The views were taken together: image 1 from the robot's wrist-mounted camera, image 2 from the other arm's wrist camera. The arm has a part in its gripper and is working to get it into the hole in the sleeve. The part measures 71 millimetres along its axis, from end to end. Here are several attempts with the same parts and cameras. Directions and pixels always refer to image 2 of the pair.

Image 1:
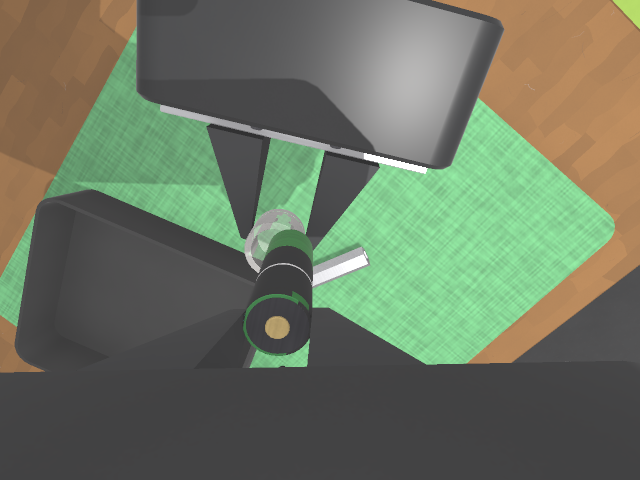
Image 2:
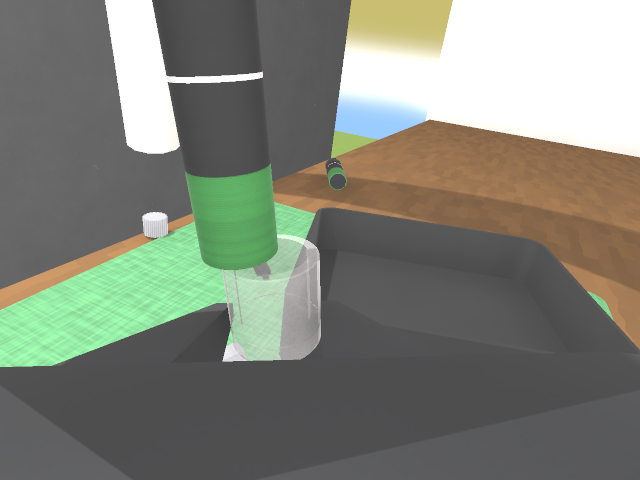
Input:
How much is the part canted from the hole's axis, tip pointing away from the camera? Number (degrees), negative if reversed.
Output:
0.1

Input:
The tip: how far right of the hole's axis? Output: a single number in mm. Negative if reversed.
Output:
-8.3
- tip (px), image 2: [240, 251]
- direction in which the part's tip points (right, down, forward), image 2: [0.03, 0.89, 0.45]

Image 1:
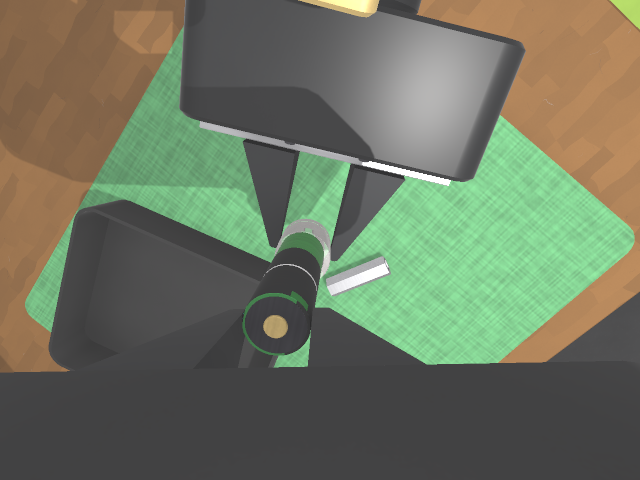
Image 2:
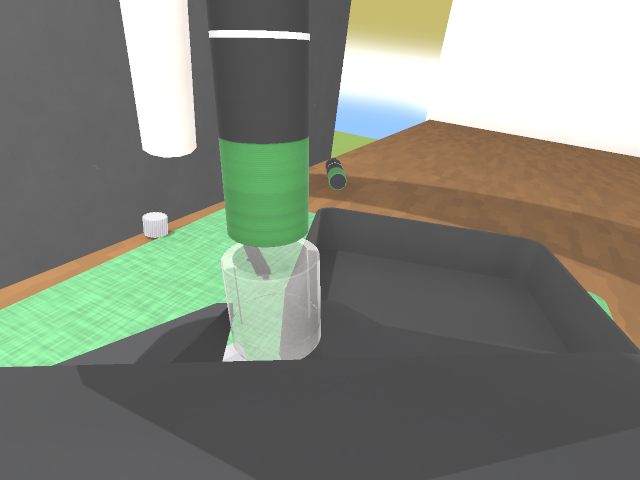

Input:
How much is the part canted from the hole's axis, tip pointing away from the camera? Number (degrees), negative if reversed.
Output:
-0.3
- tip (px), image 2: [268, 230]
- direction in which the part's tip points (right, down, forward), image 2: [-0.02, 0.90, 0.44]

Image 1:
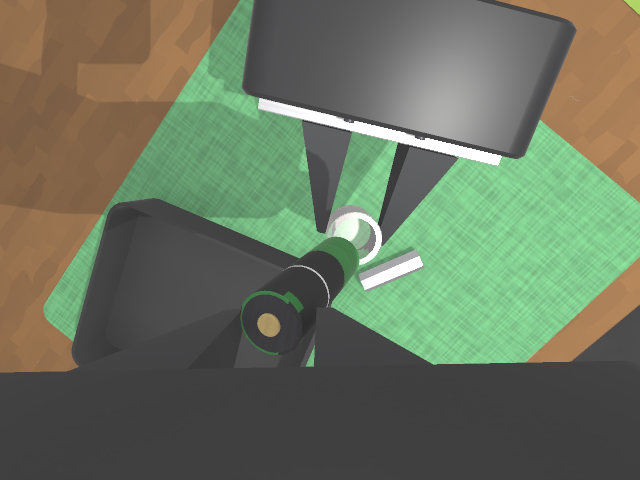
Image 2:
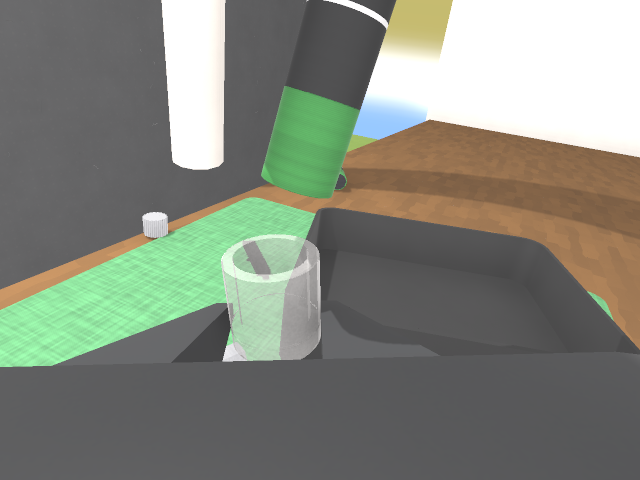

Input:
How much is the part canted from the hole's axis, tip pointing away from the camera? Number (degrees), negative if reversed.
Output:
-5.5

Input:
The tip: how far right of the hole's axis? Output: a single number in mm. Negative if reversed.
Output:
8.7
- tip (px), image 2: [296, 186]
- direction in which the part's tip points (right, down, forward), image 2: [-0.30, 0.90, 0.31]

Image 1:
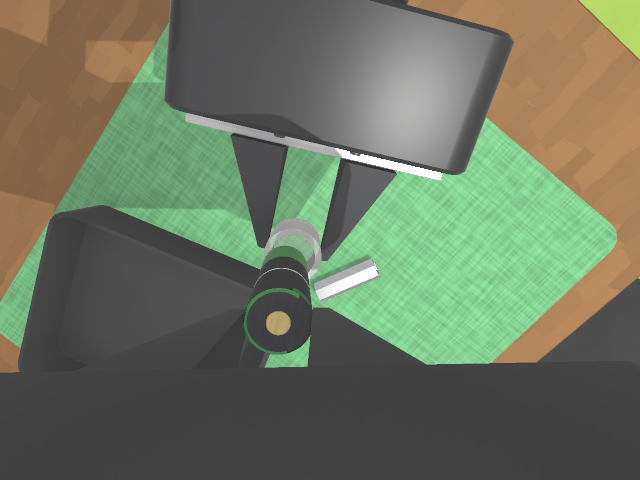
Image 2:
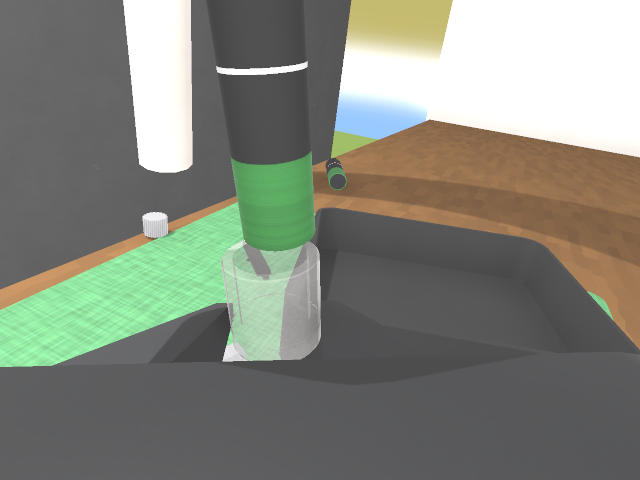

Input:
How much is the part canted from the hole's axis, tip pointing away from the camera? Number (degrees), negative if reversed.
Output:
4.1

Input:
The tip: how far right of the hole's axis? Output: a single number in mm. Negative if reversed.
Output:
3.0
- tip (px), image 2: [279, 232]
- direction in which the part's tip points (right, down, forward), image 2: [0.04, 0.86, 0.51]

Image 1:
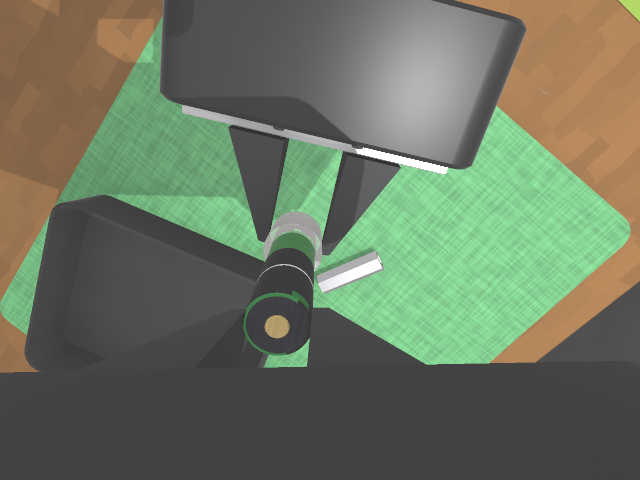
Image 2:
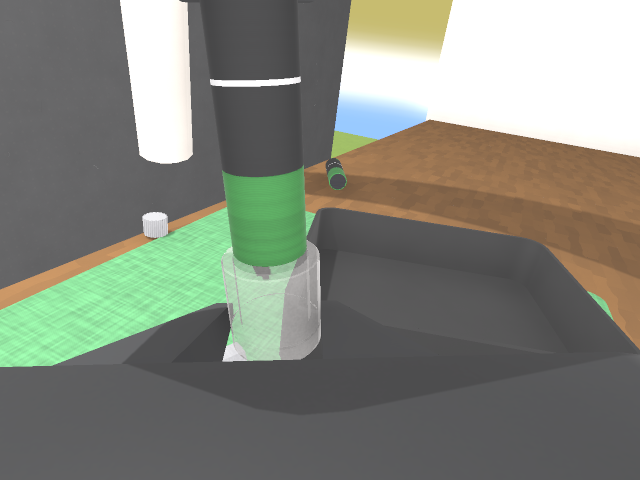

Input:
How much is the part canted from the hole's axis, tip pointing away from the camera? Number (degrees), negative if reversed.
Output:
0.0

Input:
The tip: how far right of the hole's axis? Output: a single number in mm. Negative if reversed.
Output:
0.0
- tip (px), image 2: [270, 249]
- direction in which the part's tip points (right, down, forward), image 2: [0.02, 0.89, 0.45]

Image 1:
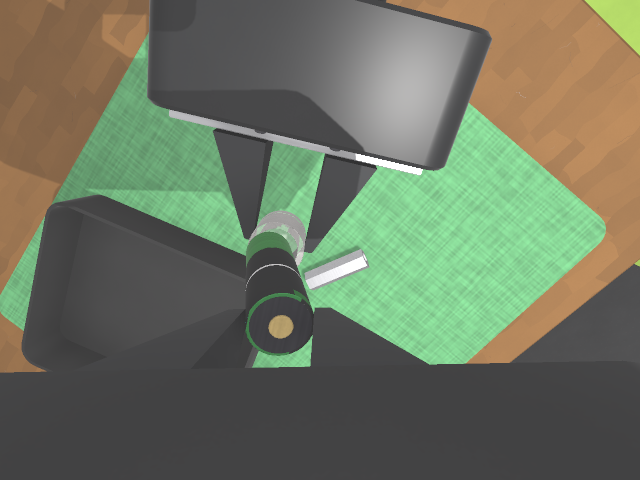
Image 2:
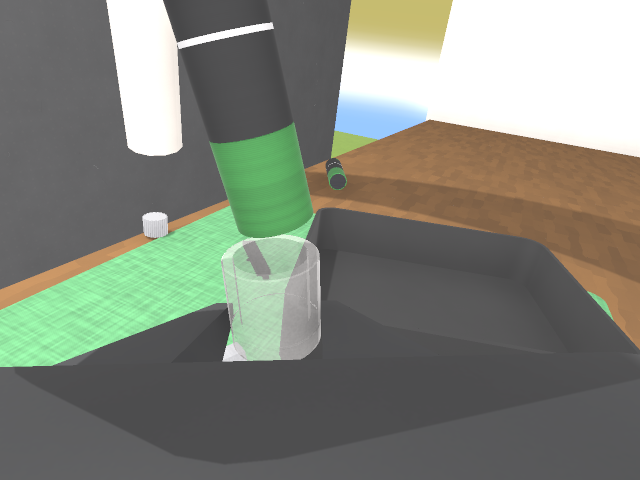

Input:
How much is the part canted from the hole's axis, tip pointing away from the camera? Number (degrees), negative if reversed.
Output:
0.4

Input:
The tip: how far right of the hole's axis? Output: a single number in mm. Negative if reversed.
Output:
2.2
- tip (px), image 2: [276, 219]
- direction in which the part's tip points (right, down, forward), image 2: [0.19, 0.86, 0.47]
